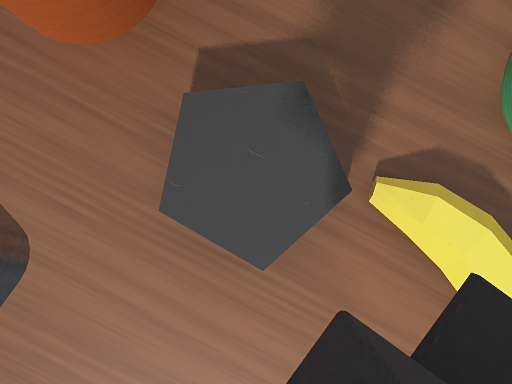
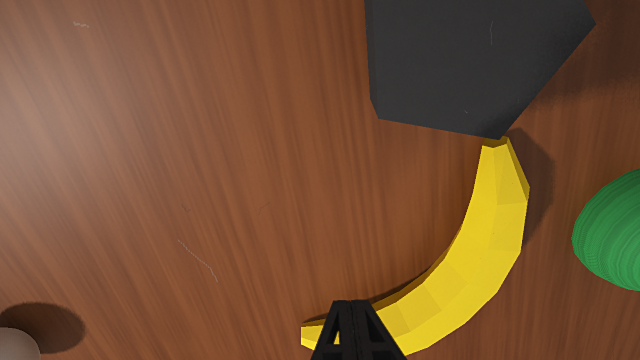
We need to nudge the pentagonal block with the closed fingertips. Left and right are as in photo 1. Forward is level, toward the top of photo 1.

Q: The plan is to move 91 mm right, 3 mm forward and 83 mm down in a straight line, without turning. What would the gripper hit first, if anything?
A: The banana
